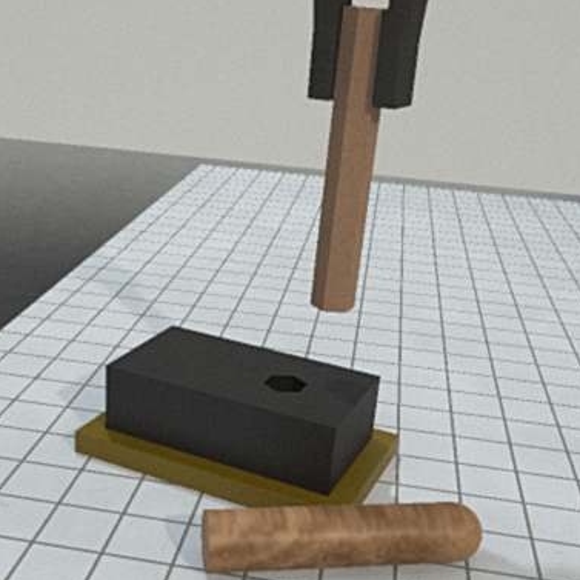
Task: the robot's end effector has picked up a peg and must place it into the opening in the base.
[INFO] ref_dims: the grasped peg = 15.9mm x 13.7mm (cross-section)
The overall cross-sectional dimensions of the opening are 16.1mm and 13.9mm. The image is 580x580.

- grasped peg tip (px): [332, 305]
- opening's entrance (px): [285, 383]
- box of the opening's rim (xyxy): [264, 375, 306, 392]
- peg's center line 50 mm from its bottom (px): [349, 165]
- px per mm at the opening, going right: 2.8
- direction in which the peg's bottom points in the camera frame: [-0.08, 0.92, 0.37]
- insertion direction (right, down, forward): [-0.07, 0.93, 0.37]
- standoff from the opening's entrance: 27 mm
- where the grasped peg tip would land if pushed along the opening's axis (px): [324, 374]
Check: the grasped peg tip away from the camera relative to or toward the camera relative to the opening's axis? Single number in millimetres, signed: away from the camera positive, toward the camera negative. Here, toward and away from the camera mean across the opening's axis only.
12
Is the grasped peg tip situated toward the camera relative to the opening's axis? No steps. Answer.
no
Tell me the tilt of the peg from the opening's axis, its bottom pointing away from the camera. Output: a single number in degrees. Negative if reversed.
0.3
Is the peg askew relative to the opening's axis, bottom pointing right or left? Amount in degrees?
left, 0.8°
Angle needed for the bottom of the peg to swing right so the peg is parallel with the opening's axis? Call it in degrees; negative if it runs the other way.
0.8
